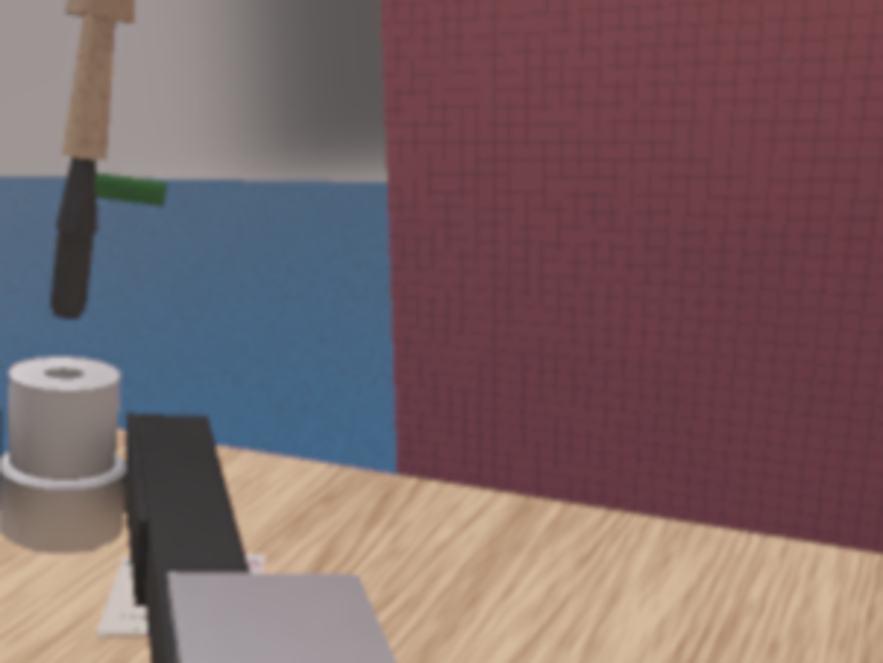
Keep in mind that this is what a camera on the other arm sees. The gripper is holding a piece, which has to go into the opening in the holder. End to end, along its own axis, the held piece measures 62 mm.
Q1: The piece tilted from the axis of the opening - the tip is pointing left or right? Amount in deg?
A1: 5° left
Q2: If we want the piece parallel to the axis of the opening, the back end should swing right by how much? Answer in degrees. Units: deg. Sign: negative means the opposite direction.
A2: -5
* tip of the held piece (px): (66, 317)
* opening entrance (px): (64, 373)
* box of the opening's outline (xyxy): [43, 367, 85, 379]
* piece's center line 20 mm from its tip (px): (82, 171)
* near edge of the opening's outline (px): (64, 379)
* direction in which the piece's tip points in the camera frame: [-0.13, 0.96, 0.26]
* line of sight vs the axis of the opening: 73°
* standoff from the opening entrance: 7.8 mm
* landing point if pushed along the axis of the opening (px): (65, 370)
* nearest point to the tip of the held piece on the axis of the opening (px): (65, 319)
